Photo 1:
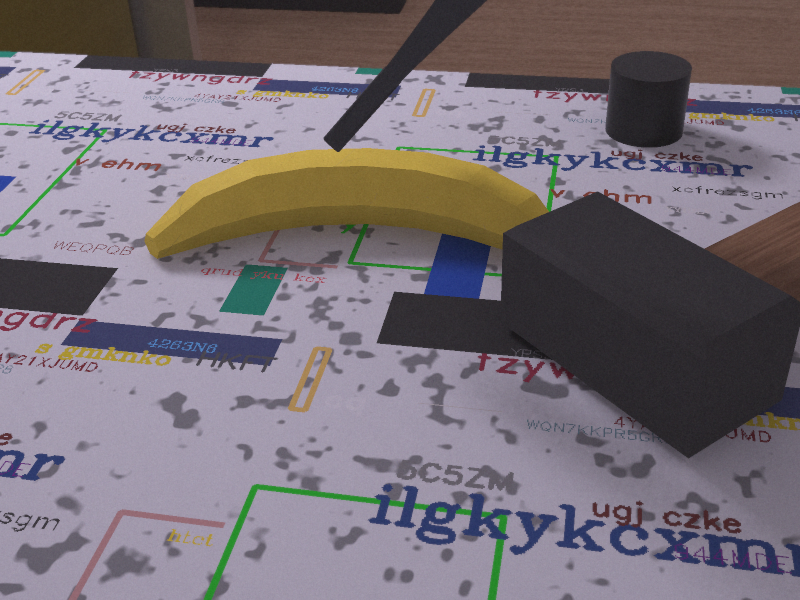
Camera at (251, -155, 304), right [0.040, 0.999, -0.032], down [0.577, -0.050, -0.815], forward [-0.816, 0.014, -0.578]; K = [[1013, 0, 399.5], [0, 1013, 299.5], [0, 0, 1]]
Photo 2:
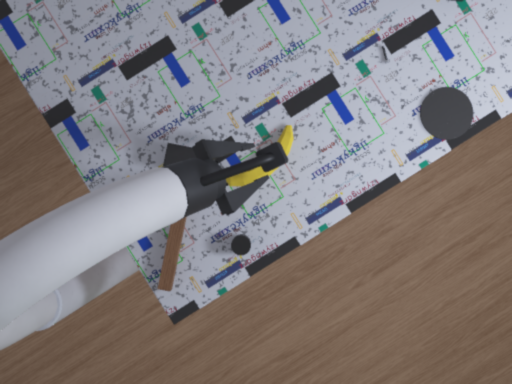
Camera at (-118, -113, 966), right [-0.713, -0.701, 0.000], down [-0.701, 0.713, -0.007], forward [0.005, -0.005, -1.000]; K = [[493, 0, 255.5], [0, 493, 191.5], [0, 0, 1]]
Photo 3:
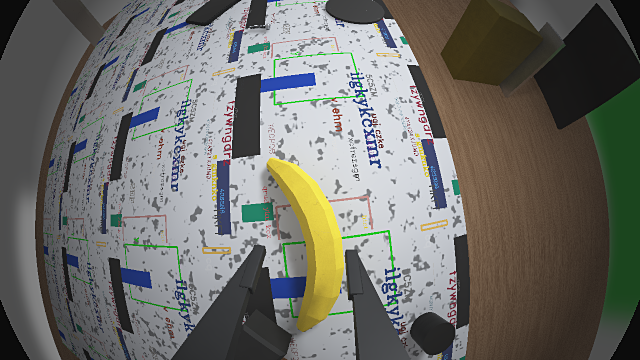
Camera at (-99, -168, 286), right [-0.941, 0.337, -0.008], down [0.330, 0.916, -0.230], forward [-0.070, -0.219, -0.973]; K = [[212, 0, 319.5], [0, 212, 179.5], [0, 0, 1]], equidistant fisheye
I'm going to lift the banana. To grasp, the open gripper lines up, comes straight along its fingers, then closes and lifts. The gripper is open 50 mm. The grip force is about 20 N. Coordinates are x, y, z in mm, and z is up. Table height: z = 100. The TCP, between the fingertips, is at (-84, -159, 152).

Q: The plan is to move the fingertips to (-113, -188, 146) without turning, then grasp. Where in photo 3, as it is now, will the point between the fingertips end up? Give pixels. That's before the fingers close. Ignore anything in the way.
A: (332, 194)

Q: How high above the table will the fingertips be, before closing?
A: 46 mm

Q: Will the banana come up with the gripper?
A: No.
